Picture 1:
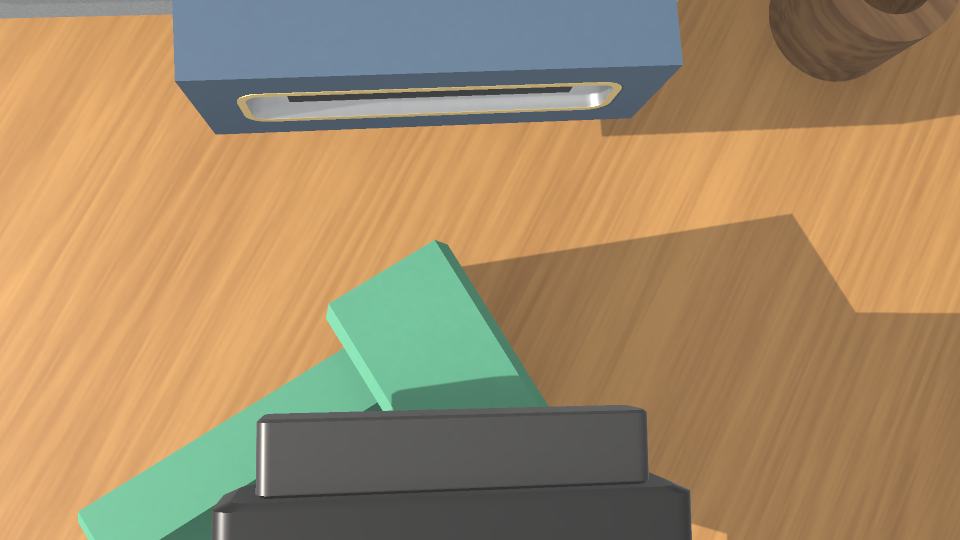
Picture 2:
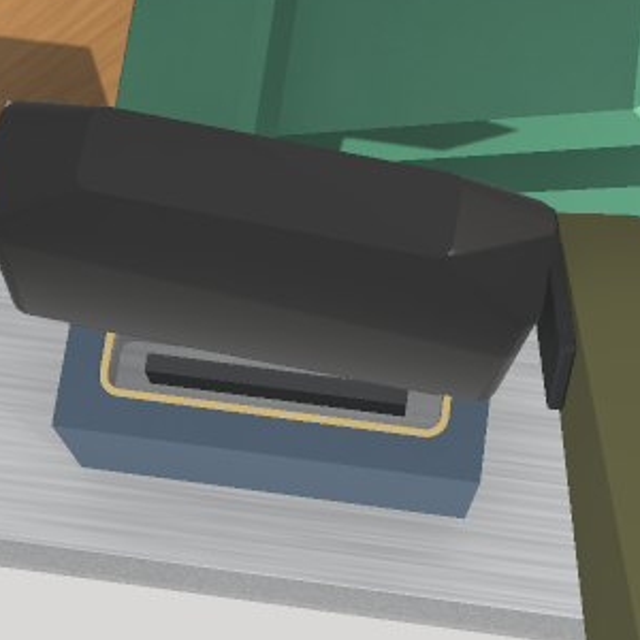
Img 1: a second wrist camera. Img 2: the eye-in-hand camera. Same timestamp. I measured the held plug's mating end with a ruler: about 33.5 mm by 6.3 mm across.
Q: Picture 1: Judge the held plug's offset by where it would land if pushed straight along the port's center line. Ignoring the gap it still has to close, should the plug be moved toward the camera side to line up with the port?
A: No
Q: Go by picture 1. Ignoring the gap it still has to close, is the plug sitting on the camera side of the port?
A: Yes
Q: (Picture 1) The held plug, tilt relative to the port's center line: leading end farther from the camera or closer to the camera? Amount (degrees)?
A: closer, 1°
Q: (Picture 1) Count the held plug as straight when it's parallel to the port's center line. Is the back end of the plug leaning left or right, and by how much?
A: Left, 3°
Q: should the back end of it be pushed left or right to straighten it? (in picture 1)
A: right
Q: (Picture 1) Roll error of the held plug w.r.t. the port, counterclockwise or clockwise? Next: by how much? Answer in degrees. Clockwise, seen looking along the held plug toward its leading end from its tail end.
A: clockwise, 3°
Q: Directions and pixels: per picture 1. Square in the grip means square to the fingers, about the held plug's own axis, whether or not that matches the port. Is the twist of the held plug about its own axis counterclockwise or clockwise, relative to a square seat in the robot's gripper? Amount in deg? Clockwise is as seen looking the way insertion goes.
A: clockwise, 10°
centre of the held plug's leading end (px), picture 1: (455, 411)
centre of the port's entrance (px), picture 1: (433, 102)
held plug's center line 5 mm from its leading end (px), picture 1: (456, 469)
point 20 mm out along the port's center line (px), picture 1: (447, 313)
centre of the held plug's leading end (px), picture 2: (261, 325)
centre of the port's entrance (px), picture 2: (276, 376)
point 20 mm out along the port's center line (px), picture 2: (269, 323)
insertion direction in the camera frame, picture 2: [0.01, 0.26, 0.97]
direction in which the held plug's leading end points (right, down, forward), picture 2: [-0.05, 0.28, 0.96]
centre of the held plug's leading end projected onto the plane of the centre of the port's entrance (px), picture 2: (272, 402)
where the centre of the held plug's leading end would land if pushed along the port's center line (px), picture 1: (434, 93)
